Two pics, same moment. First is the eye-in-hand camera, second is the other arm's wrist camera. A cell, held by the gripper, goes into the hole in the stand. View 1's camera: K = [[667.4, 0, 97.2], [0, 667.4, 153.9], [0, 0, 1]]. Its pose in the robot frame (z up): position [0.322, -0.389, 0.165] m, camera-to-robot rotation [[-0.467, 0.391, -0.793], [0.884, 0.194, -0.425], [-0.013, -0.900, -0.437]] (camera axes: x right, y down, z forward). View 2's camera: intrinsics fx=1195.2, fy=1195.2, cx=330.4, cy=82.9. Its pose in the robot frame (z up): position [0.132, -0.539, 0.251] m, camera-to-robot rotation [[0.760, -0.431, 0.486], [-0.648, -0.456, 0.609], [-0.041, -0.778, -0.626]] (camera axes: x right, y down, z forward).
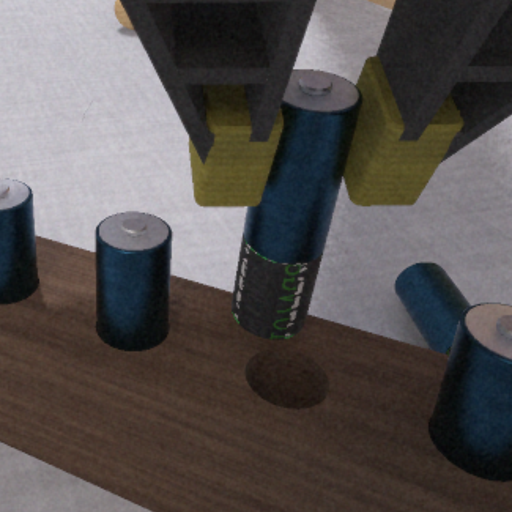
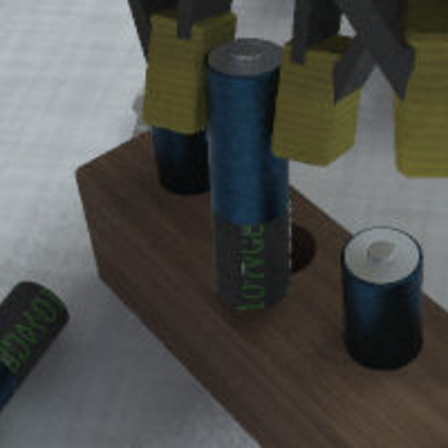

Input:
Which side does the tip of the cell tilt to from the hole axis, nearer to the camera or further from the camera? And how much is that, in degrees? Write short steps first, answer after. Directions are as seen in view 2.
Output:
If it were straight, the cell would be seen about 42° from end-on
It's seen about 50° from end-on
Its top leans 50 - 42 = 8° further from the camera, so its tip points nearer to the camera
Final answer: 8 degrees nearer
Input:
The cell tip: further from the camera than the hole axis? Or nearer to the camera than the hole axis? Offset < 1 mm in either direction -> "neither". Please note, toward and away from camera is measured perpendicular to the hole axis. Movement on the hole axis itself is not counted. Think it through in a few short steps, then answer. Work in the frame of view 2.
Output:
View 2: tip at (252, 286), hole at (280, 248)
View 1: tip at (267, 311), hole at (286, 377)
Let g be the gap along the axis, d the offset away from view 2's camera, and s the offset to the right in view 2
s ≈ -6.1 mm
In view 2 it looks -6.5 mm out along the axis: 0.69 g + 0.72 d + 0.01 s = -6.5
In view 1 it looks 11.3 mm out along the axis: 0.73 g - 0.45 d - 0.51 s = 11.3
Solving: g = 3.6 mm, d = -12.4 mm
Final answer: Nearer
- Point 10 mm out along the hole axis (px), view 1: (293, 334)
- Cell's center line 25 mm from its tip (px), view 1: (288, 214)
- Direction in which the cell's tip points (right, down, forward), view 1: [0.00, 0.82, 0.57]
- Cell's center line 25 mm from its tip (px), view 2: (249, 178)
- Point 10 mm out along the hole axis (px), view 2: (276, 213)
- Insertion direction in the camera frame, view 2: [0.04, 0.78, 0.63]
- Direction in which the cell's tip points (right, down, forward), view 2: [-0.01, 0.86, 0.50]
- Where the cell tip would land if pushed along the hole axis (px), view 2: (254, 299)
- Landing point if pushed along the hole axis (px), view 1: (266, 326)
